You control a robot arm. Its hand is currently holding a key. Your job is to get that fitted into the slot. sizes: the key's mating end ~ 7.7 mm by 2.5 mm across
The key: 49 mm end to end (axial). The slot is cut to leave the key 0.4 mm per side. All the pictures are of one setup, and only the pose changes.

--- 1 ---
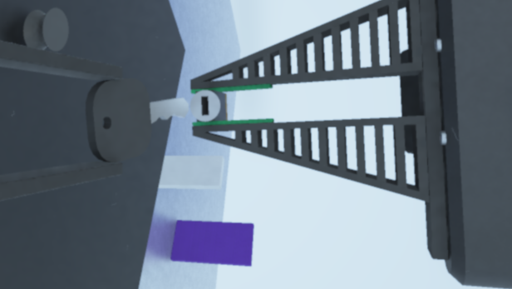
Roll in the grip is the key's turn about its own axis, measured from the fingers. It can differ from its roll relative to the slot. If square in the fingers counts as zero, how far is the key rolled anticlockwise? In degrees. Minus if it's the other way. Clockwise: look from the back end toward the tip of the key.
-1

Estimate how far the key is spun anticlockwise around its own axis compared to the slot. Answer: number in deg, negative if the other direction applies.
-3

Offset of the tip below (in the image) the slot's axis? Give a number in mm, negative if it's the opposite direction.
1.3

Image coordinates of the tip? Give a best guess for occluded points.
(186, 107)

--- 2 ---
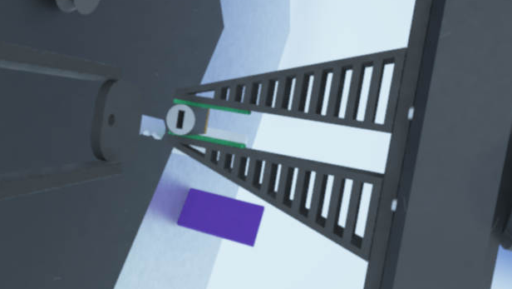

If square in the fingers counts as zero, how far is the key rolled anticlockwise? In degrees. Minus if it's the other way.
-6

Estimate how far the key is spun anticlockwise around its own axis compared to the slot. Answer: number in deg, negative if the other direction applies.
3

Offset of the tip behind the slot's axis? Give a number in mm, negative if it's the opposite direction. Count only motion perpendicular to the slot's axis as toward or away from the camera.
-2.2

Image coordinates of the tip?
(162, 130)

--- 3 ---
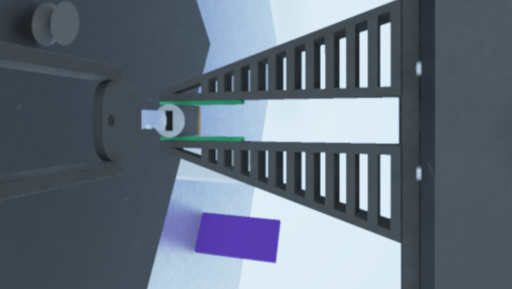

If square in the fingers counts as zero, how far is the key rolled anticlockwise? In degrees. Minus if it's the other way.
0

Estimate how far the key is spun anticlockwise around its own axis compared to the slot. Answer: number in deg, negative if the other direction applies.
0

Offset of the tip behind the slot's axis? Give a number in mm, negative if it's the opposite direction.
-0.3

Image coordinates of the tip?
(163, 120)

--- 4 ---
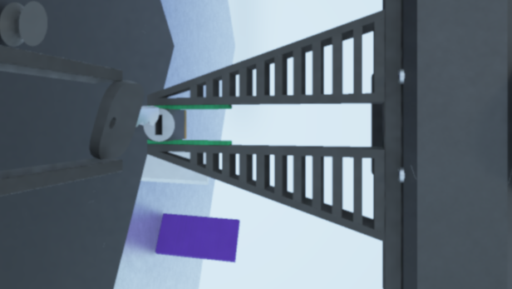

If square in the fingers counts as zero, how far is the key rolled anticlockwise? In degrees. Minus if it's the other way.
-19

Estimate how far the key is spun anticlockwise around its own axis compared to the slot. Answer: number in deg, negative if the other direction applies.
-19

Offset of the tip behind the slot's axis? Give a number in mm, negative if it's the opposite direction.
-0.9

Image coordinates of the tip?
(155, 115)

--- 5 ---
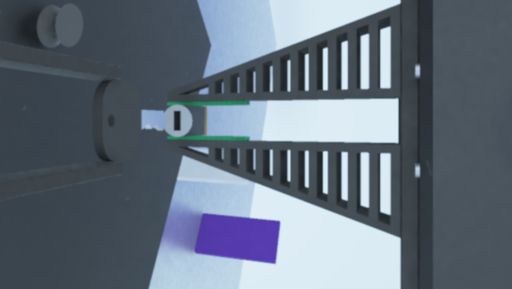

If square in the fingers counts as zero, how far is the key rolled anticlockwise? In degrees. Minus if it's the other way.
0

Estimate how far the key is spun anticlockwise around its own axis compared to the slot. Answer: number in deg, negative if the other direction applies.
0

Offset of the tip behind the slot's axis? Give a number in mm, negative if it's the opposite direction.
0.0

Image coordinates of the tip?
(163, 120)

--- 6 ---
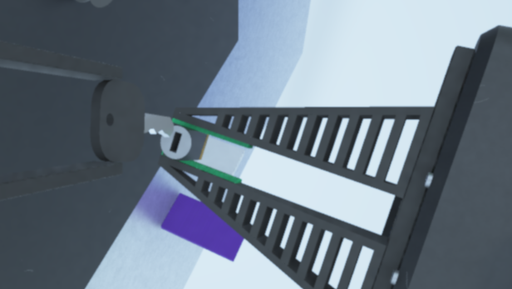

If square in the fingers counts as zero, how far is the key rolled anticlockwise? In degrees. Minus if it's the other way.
0

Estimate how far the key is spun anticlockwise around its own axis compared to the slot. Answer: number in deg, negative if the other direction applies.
17

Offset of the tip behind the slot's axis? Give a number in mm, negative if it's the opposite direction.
-1.1

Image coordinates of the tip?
(170, 127)

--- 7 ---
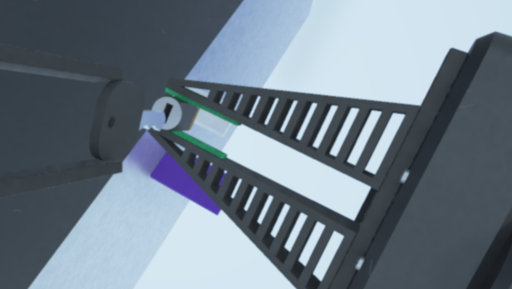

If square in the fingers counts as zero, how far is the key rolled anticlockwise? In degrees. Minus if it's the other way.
-14

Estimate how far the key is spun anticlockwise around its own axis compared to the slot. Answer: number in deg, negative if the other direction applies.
10

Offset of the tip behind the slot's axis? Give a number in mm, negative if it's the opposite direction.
-2.4

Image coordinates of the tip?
(162, 120)

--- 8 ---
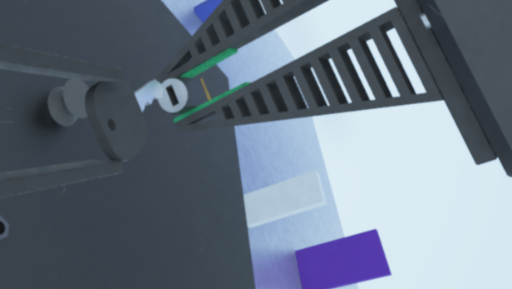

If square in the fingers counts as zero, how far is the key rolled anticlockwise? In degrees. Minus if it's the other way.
16

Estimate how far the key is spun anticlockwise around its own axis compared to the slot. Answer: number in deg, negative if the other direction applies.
-9

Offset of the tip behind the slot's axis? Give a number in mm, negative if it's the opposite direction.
2.6

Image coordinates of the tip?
(159, 87)
